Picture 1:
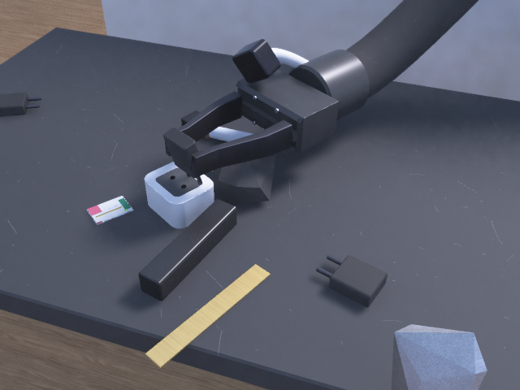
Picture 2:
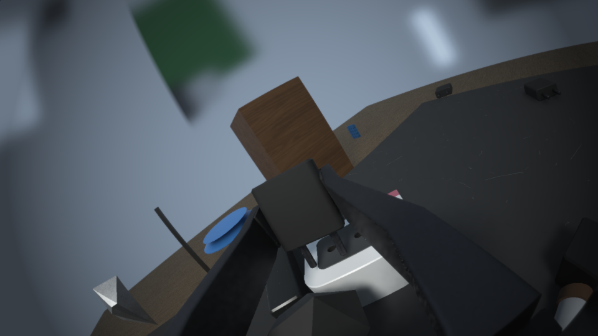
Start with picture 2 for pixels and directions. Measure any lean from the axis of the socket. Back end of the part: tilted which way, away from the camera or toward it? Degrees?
Away from the camera, 12°

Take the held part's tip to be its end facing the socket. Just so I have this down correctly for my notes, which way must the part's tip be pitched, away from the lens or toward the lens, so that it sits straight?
Away

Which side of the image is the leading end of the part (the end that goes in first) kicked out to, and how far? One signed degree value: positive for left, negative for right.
6°

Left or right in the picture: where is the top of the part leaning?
Right

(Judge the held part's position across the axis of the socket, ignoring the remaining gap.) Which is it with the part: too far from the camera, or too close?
Too close to the camera, 10.1 mm.

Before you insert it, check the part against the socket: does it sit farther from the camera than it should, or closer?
Closer

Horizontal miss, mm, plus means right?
-14.2 mm

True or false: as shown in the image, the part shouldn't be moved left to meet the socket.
True

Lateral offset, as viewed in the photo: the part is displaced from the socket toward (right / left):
Left
